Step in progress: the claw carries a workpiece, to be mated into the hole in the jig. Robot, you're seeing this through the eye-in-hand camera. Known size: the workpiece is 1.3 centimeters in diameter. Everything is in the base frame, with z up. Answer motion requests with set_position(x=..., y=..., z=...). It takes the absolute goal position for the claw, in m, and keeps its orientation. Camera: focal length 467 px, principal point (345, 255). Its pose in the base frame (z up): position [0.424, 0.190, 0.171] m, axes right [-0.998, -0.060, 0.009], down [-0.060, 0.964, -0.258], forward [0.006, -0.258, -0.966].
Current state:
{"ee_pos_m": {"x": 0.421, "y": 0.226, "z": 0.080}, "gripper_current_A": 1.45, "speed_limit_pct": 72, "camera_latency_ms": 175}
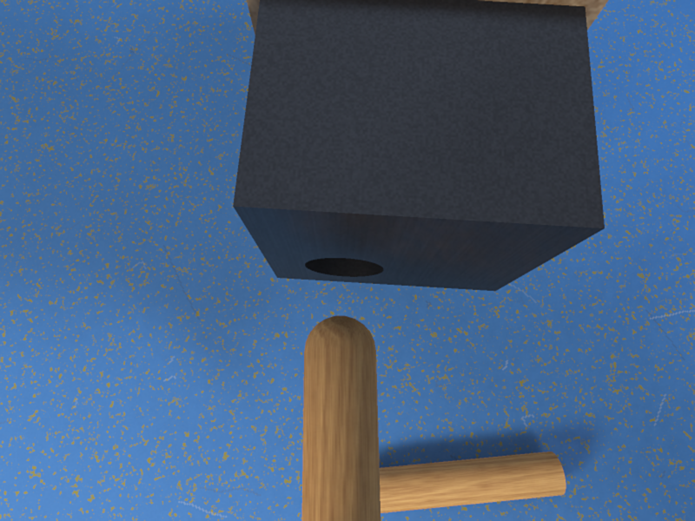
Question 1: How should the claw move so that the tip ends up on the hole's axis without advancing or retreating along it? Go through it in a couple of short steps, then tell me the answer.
Now at {"x": 0.421, "y": 0.226, "z": 0.080}
Move by {"x": 0.000, "y": 0.000, "z": 0.006}
x: 0.421 + 0.000 = 0.421
y: 0.226 + 0.000 = 0.226
z: 0.080 + 0.006 = 0.086
So: set_position(x=0.421, y=0.226, z=0.086)

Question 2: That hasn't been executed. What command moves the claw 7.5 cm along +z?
set_position(x=0.421, y=0.226, z=0.155)
